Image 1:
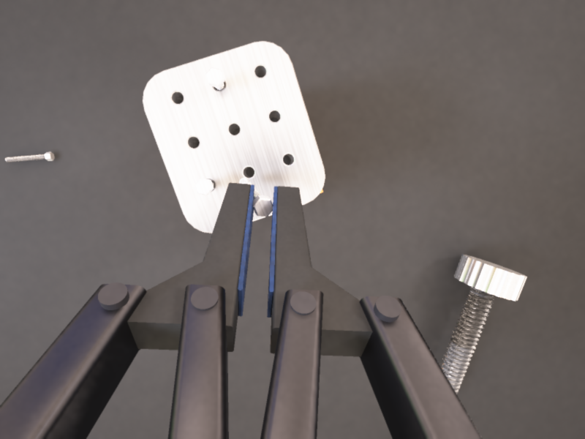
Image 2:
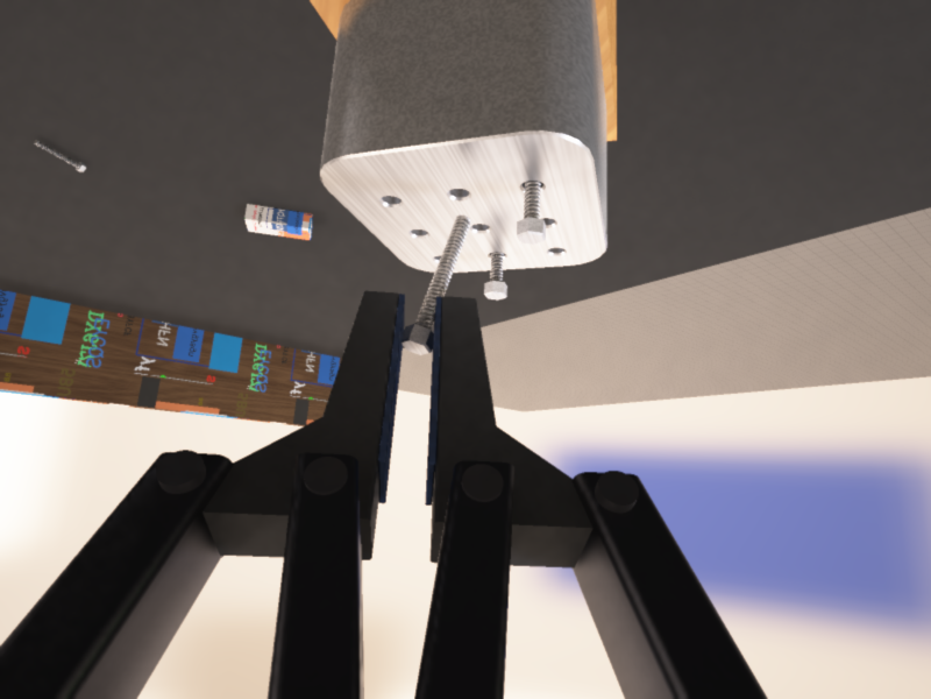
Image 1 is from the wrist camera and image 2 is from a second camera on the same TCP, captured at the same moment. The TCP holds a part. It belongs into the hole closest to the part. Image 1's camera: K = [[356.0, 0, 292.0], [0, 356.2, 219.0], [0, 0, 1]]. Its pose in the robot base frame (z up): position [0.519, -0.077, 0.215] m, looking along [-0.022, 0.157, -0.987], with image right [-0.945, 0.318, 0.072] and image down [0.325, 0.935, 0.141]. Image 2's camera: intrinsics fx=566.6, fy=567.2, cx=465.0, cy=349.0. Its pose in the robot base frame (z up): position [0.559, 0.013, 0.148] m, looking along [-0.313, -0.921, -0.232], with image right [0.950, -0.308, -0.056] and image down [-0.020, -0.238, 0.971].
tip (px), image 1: x=244, y=182
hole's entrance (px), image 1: x=248, y=172
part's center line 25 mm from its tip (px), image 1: x=262, y=205
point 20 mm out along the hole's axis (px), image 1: x=245, y=173
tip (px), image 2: x=463, y=219
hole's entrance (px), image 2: x=459, y=194
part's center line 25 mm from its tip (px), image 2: x=418, y=339
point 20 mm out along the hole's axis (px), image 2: x=452, y=296
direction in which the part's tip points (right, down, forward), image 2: [0.29, -0.86, 0.42]
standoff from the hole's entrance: 6.5 mm
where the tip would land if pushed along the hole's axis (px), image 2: x=465, y=186
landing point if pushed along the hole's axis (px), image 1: x=245, y=181

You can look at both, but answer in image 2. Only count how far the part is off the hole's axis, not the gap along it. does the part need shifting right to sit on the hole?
no

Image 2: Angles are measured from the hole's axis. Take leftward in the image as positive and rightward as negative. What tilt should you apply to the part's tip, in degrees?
14.2°

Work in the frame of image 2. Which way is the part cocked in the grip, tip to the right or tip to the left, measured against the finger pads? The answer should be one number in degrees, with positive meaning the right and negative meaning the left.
15.4

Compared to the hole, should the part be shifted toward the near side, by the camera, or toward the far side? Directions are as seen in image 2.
Toward the far side, 3.0 mm.

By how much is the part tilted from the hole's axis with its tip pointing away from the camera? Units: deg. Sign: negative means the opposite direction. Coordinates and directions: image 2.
11.6

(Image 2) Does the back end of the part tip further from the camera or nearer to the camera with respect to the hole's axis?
nearer
